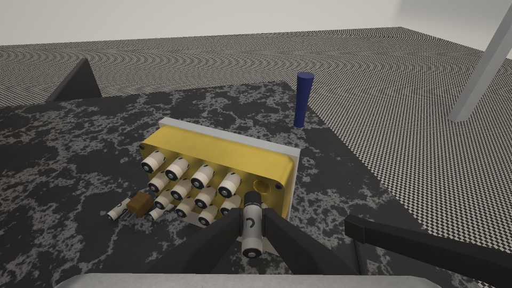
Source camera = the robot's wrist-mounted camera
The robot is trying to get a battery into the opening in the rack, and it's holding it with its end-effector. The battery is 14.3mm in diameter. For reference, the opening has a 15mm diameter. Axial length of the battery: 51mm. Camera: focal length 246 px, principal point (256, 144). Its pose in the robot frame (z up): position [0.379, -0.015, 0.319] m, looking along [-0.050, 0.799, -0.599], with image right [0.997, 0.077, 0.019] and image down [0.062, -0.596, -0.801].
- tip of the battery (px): (252, 196)
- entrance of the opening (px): (261, 187)
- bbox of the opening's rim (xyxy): [253, 180, 270, 193]
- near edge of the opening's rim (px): (264, 182)
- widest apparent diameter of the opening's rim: 17 px
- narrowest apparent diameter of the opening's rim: 11 px
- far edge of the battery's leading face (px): (250, 201)
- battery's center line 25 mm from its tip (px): (252, 221)
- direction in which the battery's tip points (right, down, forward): [0.00, -0.61, 0.79]
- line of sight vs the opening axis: 49 degrees
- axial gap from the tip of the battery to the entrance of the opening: 12.4 mm
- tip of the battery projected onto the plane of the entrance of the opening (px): (257, 186)
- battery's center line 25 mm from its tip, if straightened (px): (240, 219)
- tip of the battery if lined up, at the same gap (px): (256, 197)
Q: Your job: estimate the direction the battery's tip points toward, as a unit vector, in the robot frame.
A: [-0.08, 1.00, 0.01]
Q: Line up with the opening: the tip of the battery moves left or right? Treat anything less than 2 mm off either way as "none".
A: right
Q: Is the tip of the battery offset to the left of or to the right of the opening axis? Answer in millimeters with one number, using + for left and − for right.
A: 3.6
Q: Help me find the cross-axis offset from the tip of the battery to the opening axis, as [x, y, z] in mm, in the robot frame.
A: [3.5, -1.1, -0.2]
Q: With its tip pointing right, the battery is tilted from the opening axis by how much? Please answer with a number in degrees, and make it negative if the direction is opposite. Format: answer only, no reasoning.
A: -20
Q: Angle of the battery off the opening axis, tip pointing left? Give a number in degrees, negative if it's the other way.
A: 20
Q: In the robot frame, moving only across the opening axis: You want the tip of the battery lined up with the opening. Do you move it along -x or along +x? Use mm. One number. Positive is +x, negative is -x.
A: 3.5
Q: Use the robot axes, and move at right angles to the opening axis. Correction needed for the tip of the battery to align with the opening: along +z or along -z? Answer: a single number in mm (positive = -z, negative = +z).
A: 0.2
